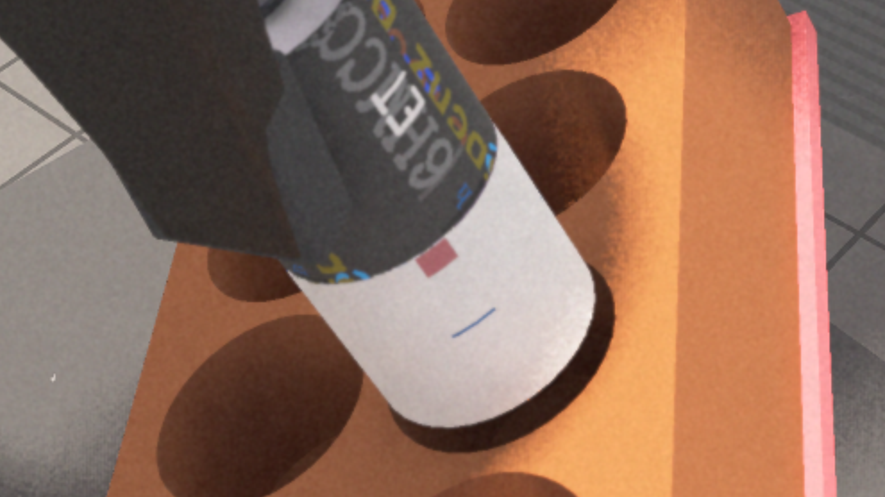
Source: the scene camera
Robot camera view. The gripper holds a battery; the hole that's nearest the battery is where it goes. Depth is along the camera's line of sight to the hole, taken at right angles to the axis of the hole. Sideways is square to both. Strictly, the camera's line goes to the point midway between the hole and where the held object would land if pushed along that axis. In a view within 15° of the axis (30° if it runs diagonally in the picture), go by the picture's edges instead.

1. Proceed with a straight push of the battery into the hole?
Yes. It's lined up and straight, so slide it straight in.

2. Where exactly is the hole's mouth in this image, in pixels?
x=498, y=348

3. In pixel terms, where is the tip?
x=485, y=331

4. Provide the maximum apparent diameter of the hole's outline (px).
253 px

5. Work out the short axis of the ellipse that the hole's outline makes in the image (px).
168 px

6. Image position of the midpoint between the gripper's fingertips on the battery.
x=319, y=84

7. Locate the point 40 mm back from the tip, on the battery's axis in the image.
x=303, y=74

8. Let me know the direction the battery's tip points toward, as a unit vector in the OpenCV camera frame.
[0.48, 0.69, 0.54]

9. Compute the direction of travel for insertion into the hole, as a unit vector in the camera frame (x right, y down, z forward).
[0.48, 0.69, 0.54]

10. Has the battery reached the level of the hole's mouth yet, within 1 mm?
No

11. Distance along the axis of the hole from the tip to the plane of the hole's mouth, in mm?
3.2 mm

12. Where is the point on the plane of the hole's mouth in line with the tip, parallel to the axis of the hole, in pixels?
x=498, y=349
